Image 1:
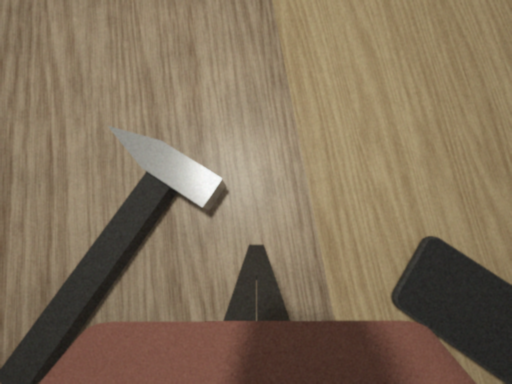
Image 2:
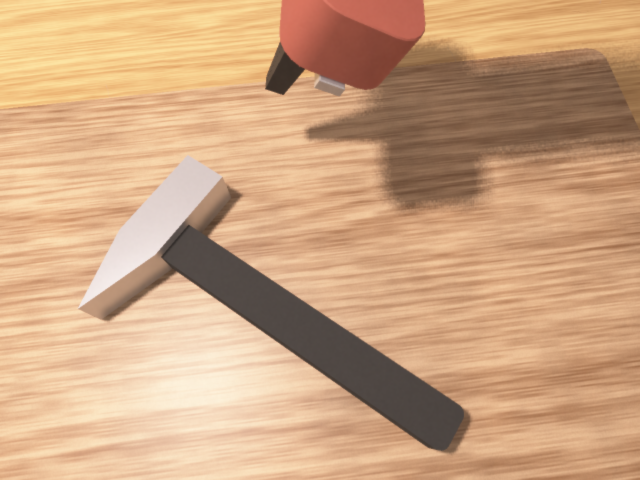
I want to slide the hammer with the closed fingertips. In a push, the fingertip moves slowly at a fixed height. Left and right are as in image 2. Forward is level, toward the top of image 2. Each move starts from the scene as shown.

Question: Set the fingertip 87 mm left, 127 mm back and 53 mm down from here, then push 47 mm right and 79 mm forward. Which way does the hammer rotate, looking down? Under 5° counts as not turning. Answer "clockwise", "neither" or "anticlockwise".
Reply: anticlockwise

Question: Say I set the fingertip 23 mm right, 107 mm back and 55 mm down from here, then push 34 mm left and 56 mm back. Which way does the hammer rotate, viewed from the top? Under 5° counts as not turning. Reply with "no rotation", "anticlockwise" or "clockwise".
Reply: clockwise

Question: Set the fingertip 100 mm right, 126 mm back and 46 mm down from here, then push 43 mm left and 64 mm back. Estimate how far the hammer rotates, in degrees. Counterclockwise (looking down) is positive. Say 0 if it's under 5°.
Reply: -12

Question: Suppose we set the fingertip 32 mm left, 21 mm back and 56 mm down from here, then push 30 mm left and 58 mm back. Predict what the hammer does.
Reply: It slides along with almost no turn.

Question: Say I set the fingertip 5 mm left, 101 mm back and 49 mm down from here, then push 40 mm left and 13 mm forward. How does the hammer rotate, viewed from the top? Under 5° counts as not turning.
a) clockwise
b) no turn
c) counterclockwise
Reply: a

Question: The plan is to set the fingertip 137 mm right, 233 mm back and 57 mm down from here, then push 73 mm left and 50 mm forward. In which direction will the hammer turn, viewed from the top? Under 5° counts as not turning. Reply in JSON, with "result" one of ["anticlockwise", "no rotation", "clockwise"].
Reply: {"result": "no rotation"}
